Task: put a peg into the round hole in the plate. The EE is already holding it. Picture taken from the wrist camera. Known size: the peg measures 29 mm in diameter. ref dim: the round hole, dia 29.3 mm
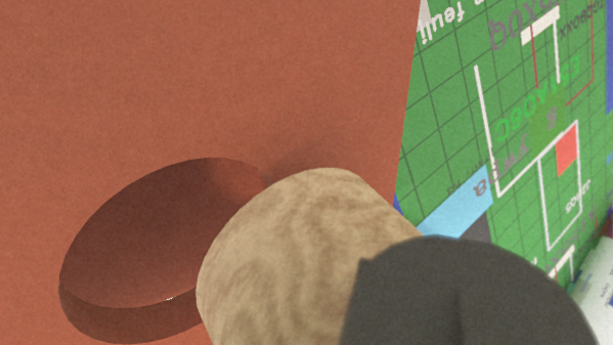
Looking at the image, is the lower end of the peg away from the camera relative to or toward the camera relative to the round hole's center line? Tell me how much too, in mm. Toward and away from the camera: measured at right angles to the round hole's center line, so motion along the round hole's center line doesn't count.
Away, 6.4 mm
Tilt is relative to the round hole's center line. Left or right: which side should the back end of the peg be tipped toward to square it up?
Right
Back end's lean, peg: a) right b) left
b
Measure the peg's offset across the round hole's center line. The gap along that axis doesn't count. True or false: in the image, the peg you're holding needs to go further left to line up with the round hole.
True
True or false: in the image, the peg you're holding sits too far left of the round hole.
False
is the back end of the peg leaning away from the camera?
yes
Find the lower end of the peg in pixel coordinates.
(297, 252)
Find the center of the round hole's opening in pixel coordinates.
(186, 249)
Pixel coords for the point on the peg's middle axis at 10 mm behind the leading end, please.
(329, 295)
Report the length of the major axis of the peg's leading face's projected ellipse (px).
213 px
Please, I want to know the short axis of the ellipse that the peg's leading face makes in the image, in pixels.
125 px
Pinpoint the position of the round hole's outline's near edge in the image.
(133, 181)
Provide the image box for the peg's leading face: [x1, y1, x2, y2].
[196, 168, 375, 337]
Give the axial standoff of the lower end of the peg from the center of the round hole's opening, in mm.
8.5 mm
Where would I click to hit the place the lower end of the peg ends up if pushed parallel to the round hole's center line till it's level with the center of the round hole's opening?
(274, 223)
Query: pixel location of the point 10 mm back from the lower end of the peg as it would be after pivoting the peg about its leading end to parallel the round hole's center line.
(330, 292)
